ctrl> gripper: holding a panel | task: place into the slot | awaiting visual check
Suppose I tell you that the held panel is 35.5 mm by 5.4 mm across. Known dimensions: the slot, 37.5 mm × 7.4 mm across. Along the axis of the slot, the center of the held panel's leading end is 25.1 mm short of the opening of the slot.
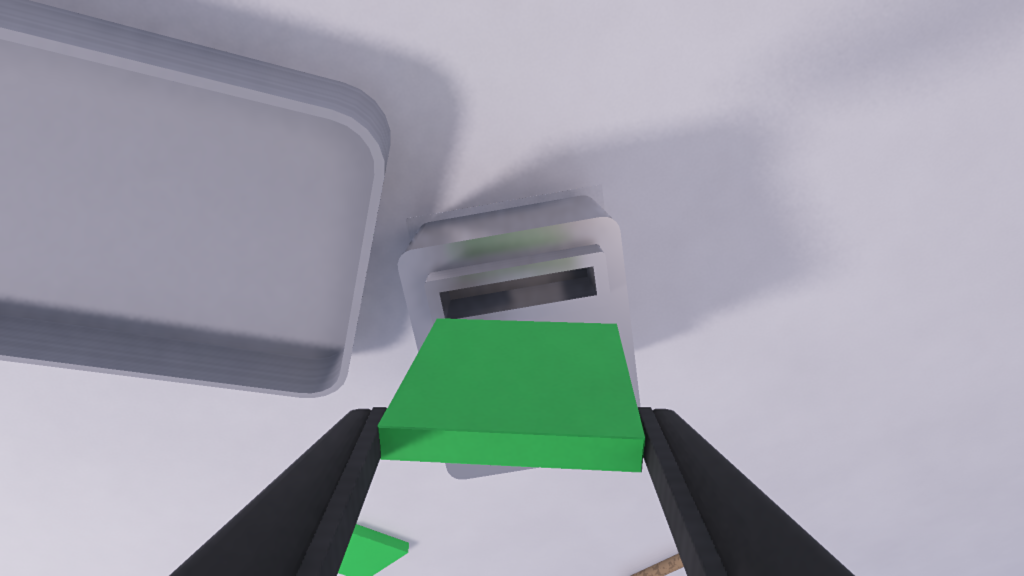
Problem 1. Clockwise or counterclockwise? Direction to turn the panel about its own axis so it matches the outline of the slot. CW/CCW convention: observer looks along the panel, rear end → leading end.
Counterclockwise
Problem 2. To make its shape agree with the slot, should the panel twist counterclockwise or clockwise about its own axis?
Counterclockwise
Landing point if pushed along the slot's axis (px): x=521, y=293
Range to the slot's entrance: 13.7 cm
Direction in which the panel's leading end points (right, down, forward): [0.08, -0.32, 0.94]
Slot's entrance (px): x=518, y=293
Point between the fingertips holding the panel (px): x=512, y=420
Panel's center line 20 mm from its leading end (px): x=518, y=381
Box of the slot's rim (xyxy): [439, 266, 597, 320]
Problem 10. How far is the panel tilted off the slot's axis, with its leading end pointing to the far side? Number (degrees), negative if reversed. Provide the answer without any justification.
0
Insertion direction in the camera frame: [-0.02, -0.30, 0.95]
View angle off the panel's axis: 24 degrees
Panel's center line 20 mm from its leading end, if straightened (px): x=531, y=379
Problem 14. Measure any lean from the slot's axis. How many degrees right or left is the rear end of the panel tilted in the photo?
6° left.
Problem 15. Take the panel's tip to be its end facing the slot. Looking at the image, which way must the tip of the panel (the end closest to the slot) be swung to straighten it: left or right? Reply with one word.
left
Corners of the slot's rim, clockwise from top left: x=439, y=292, x=593, y=266, x=597, y=295, x=445, y=320
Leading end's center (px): x=525, y=333
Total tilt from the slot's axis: 6 degrees
